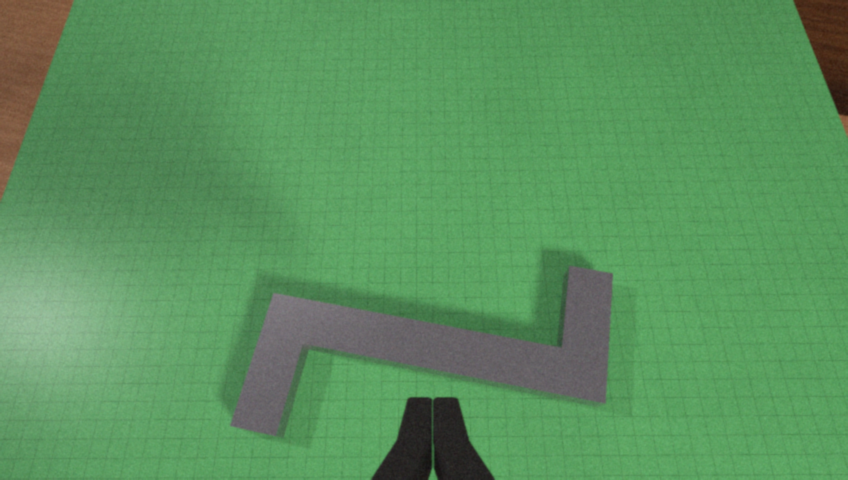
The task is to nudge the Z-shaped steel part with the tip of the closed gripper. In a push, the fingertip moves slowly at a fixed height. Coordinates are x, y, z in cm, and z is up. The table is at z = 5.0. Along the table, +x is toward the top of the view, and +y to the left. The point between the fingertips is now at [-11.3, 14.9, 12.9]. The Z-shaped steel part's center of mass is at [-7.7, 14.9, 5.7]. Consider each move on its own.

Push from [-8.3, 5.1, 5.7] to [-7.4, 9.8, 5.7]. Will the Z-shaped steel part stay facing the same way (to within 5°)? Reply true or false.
true

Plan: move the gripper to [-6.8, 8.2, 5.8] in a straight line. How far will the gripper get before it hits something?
About 9.5 cm

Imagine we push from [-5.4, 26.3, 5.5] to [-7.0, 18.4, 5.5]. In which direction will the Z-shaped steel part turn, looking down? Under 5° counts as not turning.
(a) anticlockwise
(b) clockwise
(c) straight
c

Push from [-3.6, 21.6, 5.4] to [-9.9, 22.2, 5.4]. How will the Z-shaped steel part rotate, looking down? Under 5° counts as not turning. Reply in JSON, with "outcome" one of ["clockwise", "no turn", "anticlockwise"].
{"outcome": "anticlockwise"}

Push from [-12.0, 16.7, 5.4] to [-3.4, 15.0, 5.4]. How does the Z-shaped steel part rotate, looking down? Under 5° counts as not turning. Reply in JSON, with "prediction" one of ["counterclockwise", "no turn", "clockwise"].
{"prediction": "clockwise"}

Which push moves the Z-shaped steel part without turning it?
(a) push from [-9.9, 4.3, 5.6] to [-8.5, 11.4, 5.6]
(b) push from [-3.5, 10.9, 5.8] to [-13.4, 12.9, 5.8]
(a)

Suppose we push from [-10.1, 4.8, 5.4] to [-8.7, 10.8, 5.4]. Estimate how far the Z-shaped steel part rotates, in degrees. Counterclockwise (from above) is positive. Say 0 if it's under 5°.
0

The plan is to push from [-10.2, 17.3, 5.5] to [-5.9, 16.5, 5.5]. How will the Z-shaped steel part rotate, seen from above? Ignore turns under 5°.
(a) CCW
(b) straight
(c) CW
c

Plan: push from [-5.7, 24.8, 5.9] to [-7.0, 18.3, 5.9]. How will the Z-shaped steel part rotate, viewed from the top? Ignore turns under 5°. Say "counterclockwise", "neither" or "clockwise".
neither

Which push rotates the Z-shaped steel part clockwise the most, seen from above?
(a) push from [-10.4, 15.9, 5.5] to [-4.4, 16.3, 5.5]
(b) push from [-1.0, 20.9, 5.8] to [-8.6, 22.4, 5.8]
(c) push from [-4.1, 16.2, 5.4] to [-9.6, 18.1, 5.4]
(a)
